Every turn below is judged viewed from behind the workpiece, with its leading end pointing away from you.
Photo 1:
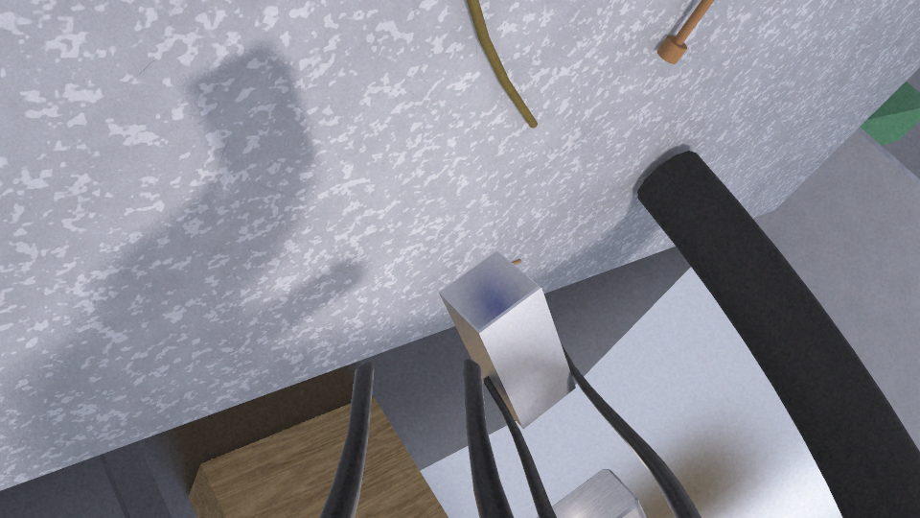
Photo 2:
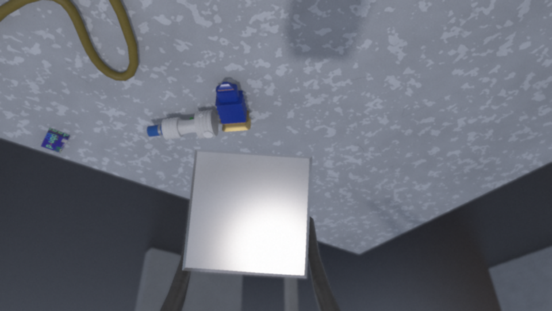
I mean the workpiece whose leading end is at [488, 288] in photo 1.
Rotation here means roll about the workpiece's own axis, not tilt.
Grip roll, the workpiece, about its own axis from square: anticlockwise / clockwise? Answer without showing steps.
Clockwise
